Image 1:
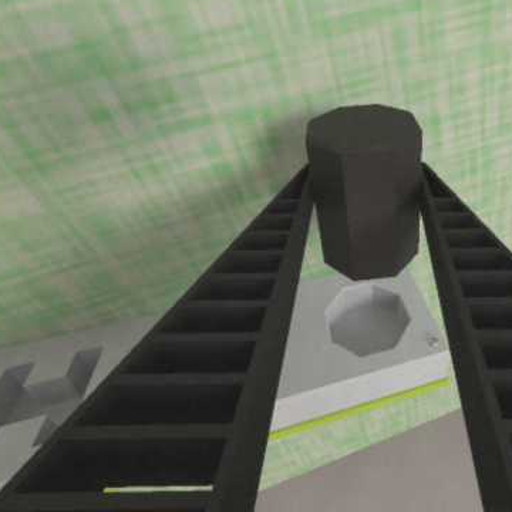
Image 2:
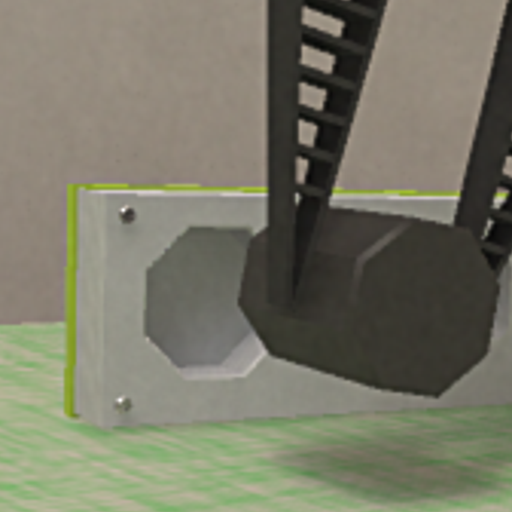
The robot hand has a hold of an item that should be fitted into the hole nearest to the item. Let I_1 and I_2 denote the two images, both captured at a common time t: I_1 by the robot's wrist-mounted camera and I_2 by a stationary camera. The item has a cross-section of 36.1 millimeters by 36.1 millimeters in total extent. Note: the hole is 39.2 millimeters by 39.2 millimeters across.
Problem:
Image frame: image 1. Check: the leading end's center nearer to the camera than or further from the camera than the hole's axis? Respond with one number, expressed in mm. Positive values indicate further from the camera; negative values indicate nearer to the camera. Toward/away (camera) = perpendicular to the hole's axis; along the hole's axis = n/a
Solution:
-10
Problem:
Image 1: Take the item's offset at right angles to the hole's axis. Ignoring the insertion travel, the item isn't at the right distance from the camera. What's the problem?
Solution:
It's too close to the camera.
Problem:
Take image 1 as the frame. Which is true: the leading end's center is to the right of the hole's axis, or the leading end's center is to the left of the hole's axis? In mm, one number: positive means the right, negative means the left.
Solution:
2
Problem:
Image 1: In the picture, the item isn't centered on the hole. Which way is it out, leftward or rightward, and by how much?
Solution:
Rightward, 2 mm
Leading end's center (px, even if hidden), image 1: (370, 246)
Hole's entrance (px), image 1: (367, 315)
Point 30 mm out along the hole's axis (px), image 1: (365, 272)
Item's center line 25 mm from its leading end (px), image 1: (366, 194)
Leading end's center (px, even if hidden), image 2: (309, 283)
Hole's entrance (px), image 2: (217, 302)
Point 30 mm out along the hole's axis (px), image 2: (264, 315)
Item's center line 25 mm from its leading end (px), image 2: (361, 294)
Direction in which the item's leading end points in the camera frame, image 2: [-0.53, -0.11, 0.84]
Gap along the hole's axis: 55 mm
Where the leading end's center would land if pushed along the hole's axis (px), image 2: (218, 263)
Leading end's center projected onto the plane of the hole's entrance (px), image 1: (372, 333)
